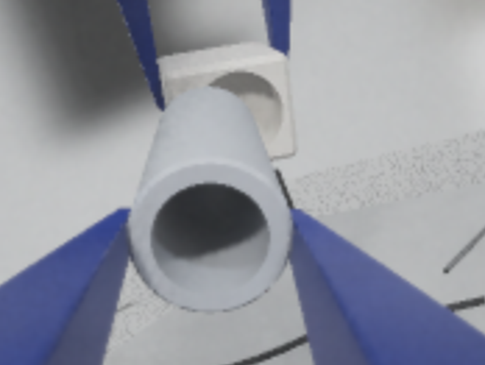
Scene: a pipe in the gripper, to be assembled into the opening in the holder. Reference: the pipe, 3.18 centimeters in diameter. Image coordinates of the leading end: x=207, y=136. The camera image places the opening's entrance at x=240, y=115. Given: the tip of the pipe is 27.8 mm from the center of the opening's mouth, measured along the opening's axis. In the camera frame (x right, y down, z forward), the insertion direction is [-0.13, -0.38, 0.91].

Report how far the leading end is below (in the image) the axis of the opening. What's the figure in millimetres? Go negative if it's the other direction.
+0.2
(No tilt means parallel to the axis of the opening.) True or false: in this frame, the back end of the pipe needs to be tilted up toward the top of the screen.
False
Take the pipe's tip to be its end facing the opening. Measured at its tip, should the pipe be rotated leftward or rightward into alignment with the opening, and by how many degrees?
Leftward, 8°
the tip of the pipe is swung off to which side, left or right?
right
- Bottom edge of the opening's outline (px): x=239, y=158
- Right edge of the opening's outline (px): x=283, y=114
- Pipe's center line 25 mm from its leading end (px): x=207, y=155
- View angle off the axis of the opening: 17°
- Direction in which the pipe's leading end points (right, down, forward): [0.01, -0.35, 0.94]
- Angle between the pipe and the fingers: 2°
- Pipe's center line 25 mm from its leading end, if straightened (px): x=220, y=158
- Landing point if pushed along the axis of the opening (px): x=195, y=116
